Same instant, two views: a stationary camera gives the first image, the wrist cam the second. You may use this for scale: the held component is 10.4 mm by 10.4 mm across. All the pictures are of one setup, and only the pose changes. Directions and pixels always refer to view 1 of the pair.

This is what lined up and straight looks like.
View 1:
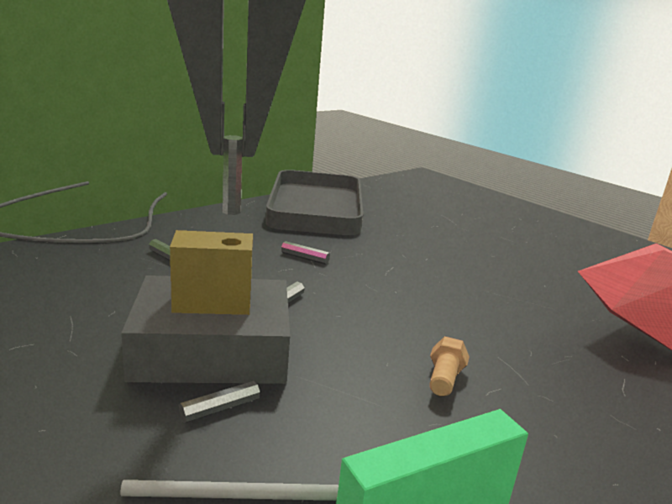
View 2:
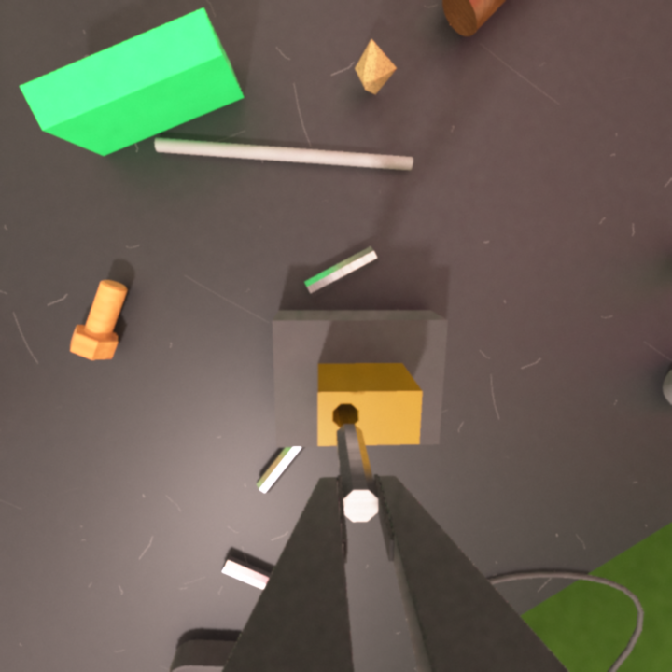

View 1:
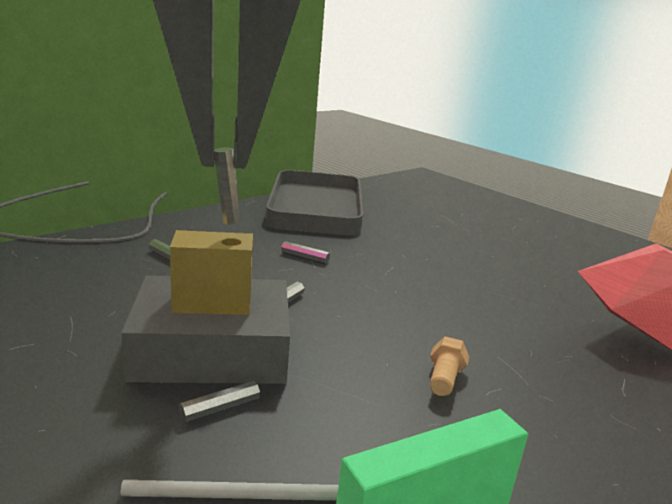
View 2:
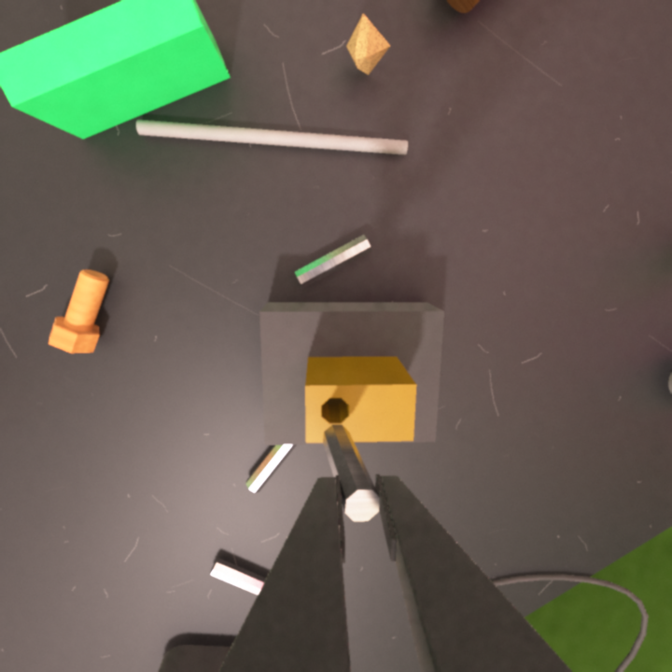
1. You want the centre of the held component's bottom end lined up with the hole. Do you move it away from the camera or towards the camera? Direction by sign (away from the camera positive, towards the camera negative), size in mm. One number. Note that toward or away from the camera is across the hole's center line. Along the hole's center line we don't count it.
-6
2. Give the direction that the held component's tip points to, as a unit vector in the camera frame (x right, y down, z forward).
[0.04, 0.91, 0.42]

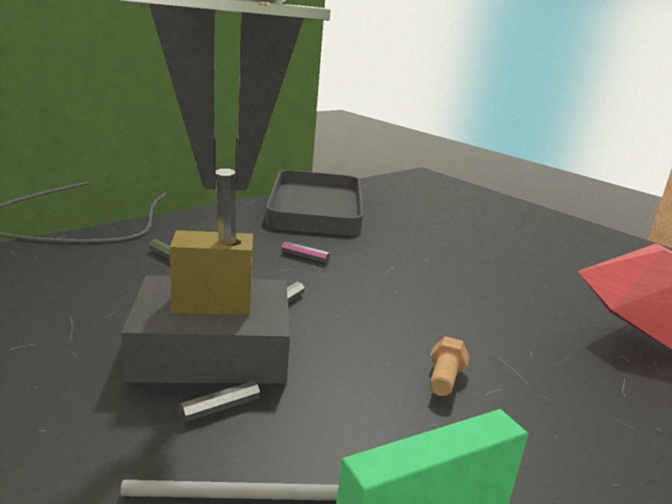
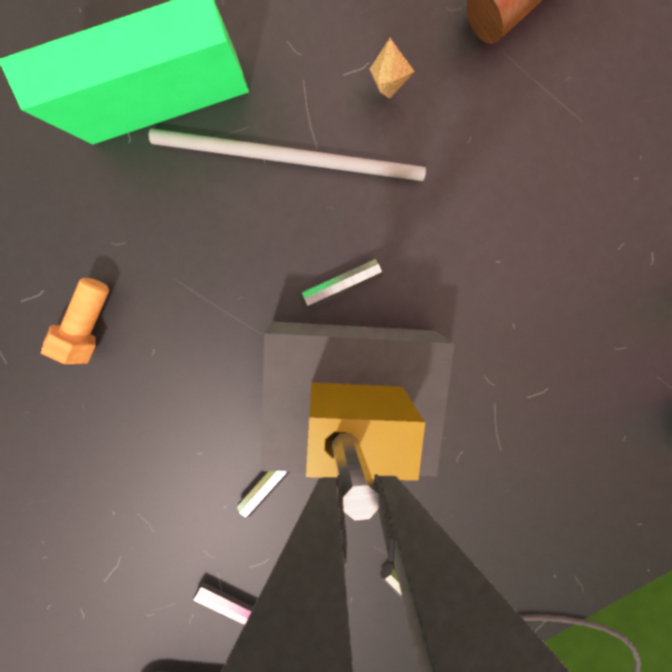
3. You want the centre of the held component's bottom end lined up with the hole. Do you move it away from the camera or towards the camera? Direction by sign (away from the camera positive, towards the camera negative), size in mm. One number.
0
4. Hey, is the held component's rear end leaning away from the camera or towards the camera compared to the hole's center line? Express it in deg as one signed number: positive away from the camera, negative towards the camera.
-6
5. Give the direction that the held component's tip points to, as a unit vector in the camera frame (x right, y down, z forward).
[-0.07, 0.87, 0.50]

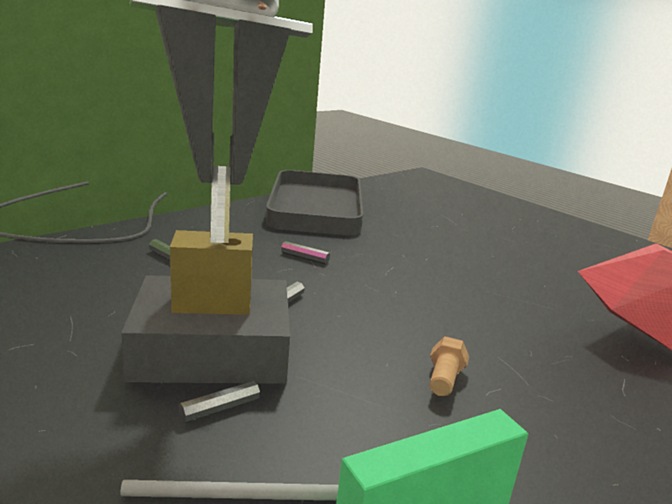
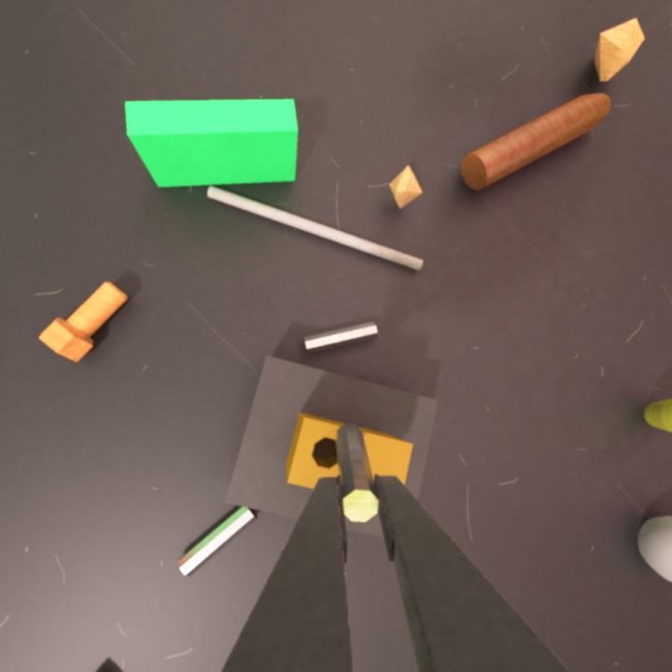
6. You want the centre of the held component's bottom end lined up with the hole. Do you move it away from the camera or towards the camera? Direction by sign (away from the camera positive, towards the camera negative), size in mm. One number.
8
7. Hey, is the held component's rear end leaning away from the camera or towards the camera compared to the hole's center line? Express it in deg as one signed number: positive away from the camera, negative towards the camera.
22
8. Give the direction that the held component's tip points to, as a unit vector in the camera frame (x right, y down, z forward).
[-0.03, 1.00, 0.04]

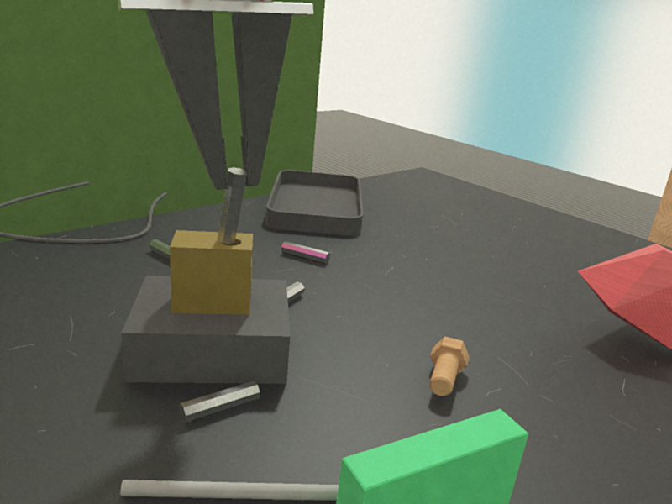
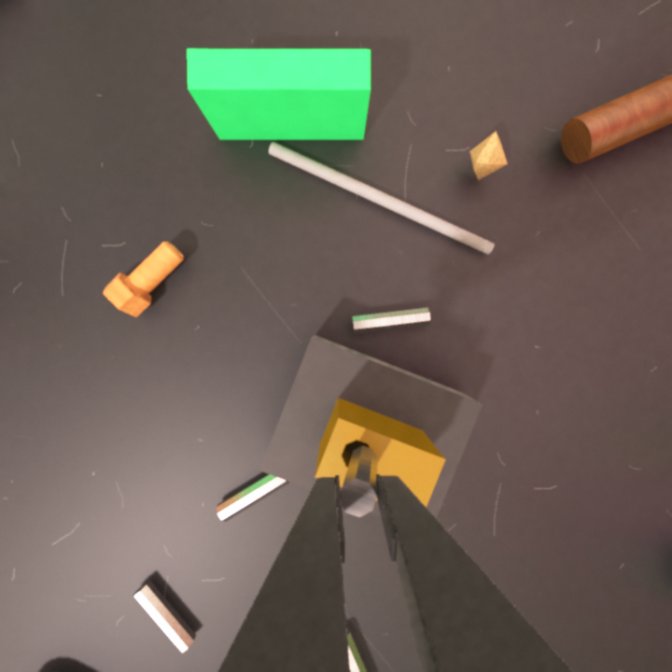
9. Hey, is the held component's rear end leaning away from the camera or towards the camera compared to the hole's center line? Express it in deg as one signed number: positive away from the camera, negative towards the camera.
-3
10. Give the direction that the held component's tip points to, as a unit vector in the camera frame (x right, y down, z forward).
[-0.23, 0.88, 0.42]

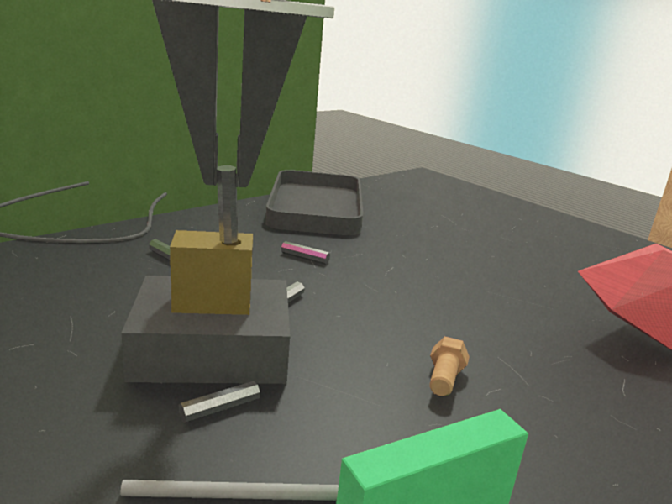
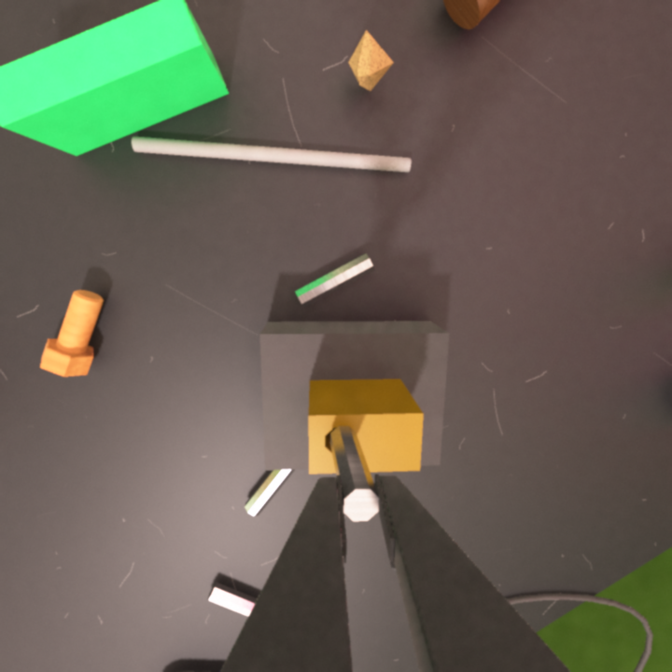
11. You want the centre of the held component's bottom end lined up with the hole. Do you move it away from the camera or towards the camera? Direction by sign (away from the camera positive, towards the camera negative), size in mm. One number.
3
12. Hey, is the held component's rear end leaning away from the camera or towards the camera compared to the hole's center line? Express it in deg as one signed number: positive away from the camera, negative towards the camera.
-1
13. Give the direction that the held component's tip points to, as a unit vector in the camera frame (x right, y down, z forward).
[-0.04, 0.90, 0.43]
